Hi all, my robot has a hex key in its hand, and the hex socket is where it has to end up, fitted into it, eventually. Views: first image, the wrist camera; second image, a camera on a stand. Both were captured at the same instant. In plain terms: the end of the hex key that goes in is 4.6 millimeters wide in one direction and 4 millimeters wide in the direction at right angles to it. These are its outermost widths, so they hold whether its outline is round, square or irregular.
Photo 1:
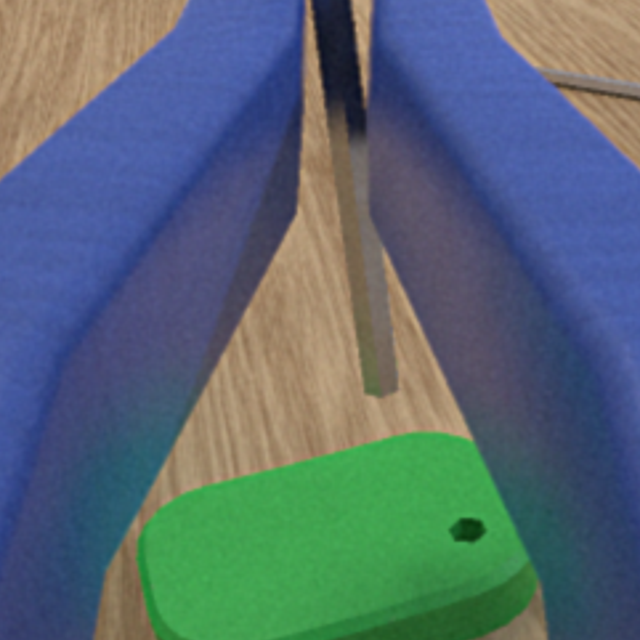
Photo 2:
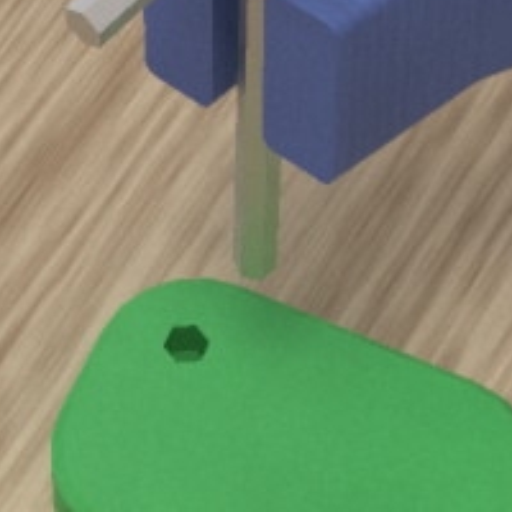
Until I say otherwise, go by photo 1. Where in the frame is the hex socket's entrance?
(467, 530)
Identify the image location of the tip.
(381, 388)
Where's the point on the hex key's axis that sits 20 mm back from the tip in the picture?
(362, 240)
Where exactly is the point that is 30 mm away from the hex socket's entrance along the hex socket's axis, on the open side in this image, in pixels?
(452, 345)
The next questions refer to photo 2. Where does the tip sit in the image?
(254, 263)
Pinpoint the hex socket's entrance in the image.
(186, 344)
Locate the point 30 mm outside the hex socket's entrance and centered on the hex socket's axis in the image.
(187, 199)
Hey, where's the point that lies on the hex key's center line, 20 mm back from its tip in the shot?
(258, 159)
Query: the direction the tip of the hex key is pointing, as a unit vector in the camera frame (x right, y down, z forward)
[0.05, 0.65, 0.76]
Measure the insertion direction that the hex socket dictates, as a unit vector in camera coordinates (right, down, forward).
[0.05, 0.65, 0.76]
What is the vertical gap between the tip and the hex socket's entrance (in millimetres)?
25.6
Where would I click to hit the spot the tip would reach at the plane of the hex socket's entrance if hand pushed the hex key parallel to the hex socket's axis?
(250, 385)
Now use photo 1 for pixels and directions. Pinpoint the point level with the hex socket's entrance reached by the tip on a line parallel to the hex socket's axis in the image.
(401, 541)
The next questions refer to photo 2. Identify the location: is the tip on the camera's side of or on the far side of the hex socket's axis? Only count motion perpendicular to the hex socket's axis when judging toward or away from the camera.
camera's side
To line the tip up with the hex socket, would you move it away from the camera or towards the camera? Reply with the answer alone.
away
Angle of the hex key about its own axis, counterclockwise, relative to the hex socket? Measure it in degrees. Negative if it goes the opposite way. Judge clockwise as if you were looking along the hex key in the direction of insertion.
-17.3
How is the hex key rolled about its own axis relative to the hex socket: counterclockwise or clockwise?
clockwise
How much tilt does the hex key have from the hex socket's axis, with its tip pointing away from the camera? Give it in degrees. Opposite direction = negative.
0.0
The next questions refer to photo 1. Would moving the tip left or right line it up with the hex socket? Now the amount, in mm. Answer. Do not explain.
8.5 mm right
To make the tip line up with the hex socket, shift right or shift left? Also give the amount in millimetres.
8.5 mm right
